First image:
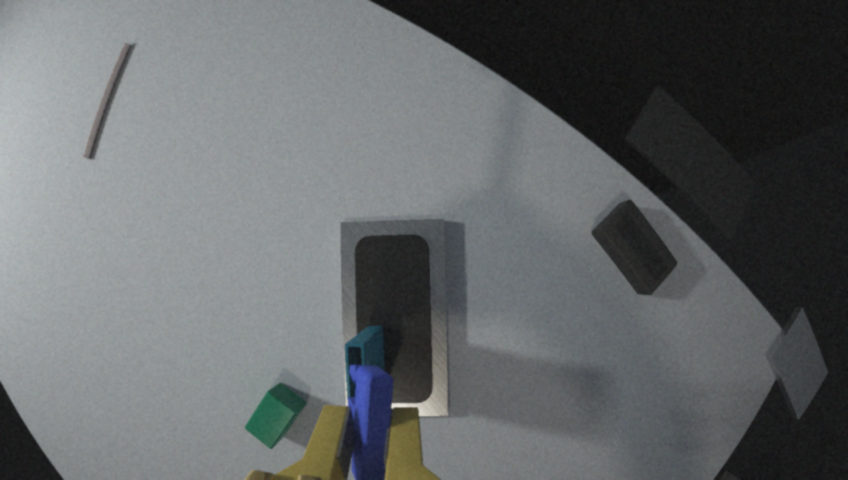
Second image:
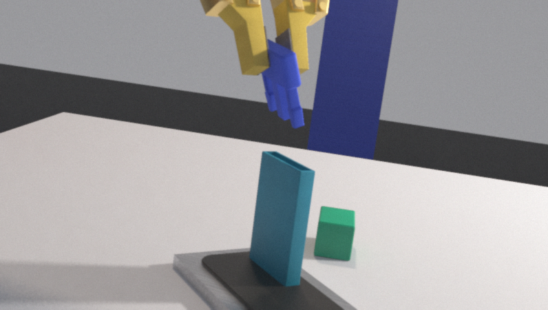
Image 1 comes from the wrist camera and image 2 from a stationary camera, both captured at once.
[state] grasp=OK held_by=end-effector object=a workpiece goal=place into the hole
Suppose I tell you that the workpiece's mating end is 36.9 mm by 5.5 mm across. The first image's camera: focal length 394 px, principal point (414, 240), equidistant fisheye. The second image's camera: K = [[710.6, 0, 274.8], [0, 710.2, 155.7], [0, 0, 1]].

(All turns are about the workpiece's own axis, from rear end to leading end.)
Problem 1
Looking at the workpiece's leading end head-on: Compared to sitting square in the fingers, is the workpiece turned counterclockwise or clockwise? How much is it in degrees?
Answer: 6 degrees counterclockwise

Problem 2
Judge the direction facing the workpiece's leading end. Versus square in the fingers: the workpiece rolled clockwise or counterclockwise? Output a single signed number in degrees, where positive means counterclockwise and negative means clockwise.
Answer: 6

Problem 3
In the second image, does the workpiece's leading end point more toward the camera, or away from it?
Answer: Away

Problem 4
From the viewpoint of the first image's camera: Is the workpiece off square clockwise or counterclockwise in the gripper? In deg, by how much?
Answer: 6 degrees clockwise

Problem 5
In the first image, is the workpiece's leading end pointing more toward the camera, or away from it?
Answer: Away
